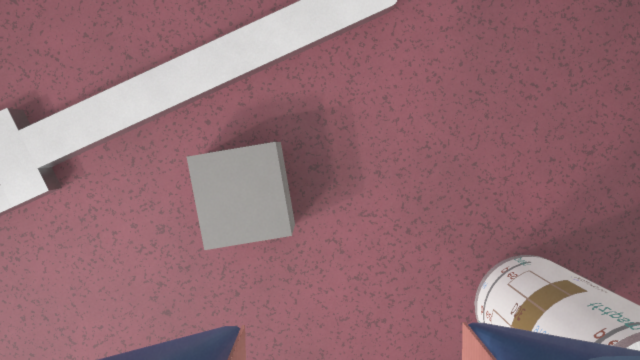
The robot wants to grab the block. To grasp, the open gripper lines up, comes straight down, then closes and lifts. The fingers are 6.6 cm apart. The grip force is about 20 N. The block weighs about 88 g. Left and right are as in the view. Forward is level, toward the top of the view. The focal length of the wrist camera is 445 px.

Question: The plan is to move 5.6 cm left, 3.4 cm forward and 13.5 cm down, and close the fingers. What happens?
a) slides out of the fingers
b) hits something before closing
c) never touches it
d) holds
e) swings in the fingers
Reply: d

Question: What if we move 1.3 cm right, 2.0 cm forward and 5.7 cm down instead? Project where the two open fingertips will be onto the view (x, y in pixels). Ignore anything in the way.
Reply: [297, 243] and [451, 241]

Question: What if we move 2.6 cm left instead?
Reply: [160, 350] and [377, 347]
